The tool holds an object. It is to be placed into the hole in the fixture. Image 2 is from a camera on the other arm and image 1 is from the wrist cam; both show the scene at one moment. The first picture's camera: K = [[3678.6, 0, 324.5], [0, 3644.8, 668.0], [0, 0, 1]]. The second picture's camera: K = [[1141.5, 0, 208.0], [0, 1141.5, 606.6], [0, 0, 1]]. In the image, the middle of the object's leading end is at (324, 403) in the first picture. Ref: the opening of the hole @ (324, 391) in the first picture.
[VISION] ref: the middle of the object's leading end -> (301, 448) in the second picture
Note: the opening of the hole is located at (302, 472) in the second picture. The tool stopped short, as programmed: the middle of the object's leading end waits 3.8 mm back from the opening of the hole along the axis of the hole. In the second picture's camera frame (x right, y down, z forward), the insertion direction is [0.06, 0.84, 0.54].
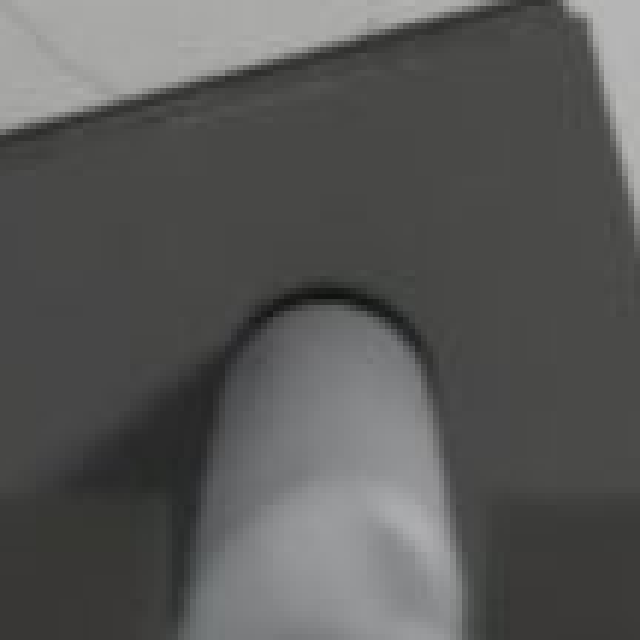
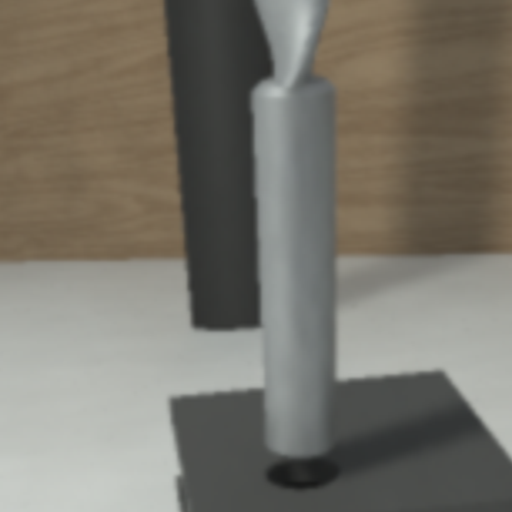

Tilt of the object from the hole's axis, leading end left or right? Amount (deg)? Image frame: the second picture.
0°
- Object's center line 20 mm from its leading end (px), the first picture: (324, 477)
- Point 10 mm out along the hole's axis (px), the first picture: (324, 425)
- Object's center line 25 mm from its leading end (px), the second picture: (298, 268)
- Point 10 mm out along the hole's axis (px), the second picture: (301, 406)
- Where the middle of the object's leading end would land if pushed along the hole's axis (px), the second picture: (302, 472)
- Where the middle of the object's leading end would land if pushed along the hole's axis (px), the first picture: (324, 391)
